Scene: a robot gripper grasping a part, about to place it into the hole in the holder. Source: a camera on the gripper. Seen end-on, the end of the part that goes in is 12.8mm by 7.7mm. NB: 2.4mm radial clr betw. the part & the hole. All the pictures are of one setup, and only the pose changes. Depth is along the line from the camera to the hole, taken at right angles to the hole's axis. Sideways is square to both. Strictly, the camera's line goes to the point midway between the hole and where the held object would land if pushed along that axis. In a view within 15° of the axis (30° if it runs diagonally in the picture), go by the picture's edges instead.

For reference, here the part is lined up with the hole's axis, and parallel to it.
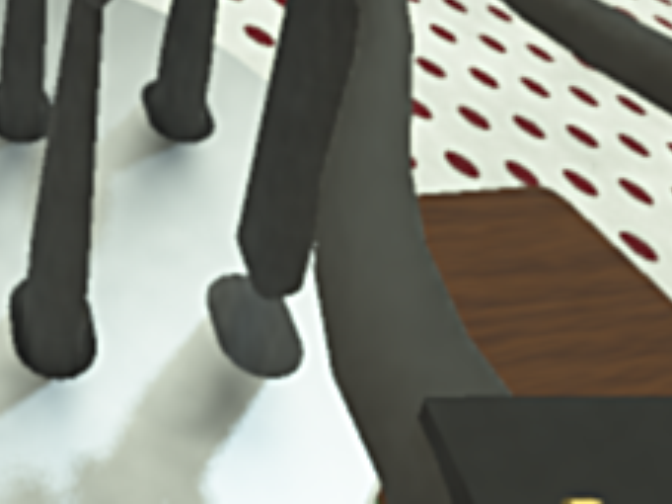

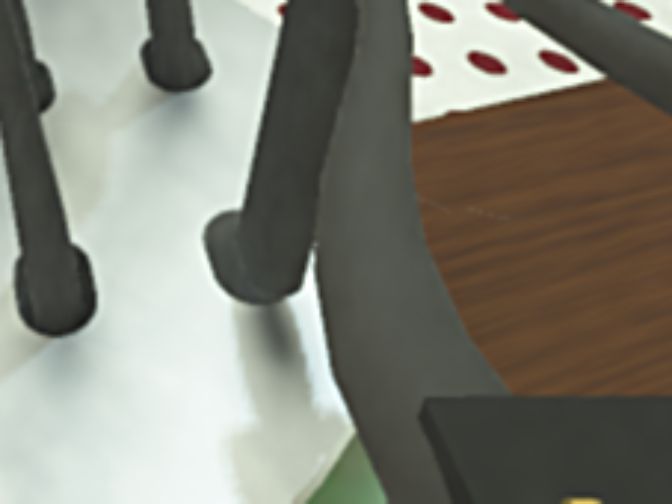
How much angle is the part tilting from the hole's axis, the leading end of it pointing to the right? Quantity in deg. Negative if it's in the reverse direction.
-12

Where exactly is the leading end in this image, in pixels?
[264, 277]

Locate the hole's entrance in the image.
[249, 254]

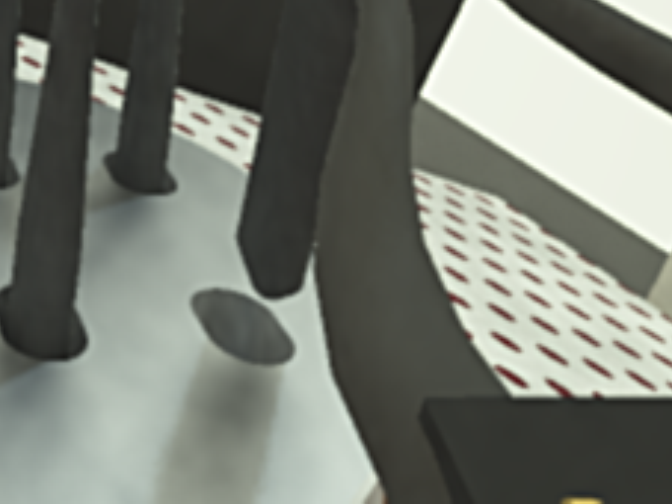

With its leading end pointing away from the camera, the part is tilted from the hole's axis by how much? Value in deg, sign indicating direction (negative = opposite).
19

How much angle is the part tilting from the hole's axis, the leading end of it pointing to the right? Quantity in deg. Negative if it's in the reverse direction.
-3

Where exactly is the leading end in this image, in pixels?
[264, 277]

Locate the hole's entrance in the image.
[241, 324]

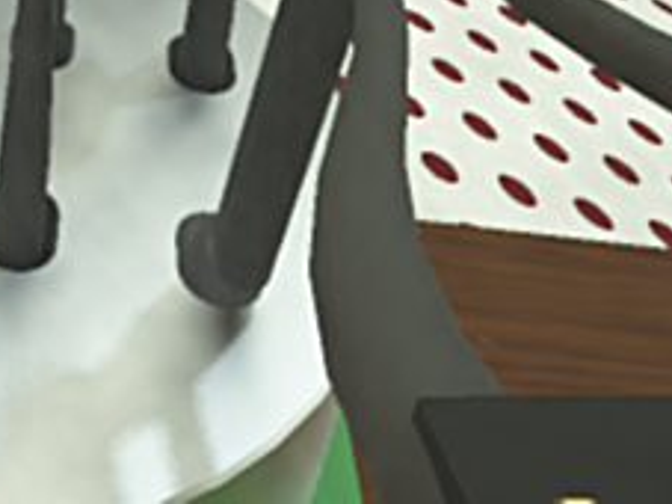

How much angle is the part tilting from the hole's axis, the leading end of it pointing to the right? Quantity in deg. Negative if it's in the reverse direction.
-4

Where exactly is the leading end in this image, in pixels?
[234, 271]

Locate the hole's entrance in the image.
[218, 257]

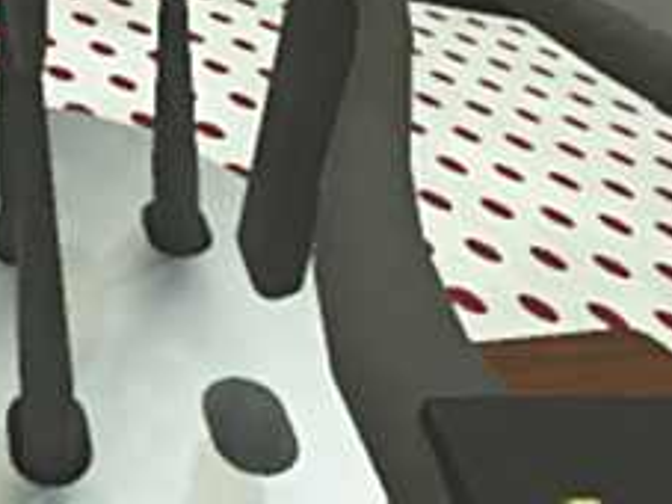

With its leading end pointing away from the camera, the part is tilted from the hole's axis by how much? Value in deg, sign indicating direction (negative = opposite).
9

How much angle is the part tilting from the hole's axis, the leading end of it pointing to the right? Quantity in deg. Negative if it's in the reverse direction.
-8

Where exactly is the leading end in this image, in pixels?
[264, 277]

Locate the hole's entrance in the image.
[248, 423]

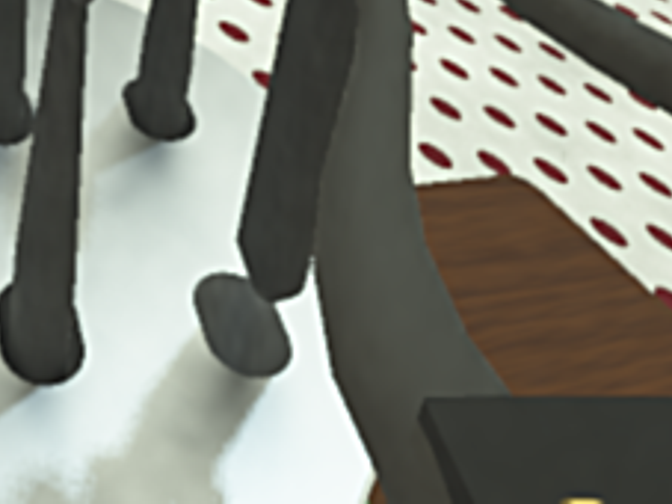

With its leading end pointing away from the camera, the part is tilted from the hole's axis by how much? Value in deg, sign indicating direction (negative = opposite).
0

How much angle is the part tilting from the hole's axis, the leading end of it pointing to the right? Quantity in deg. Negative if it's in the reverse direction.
0

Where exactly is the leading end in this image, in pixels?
[265, 280]

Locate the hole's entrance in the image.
[241, 322]

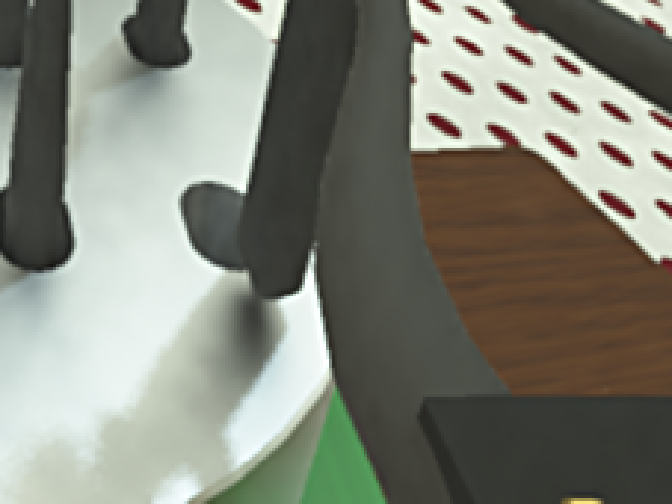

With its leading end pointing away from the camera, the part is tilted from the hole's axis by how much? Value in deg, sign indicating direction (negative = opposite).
0

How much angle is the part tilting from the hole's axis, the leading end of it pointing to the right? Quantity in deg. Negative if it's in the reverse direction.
0

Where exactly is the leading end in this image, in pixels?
[264, 277]

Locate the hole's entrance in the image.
[223, 224]

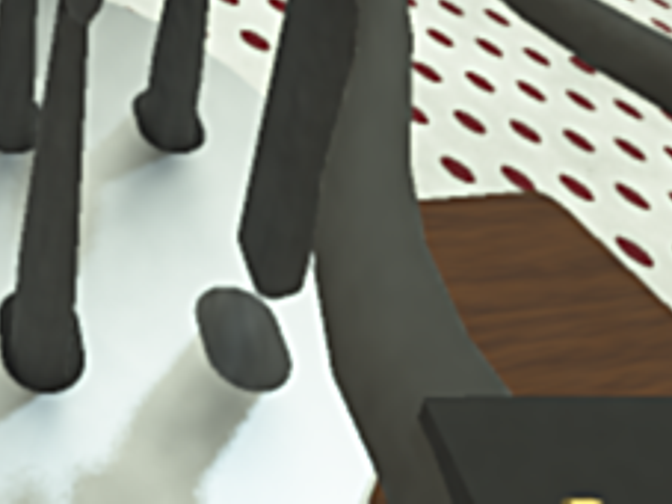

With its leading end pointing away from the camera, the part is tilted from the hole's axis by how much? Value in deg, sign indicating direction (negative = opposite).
0

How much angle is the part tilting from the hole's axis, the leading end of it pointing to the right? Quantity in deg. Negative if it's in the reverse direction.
0

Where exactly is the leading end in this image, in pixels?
[265, 277]

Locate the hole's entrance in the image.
[242, 336]
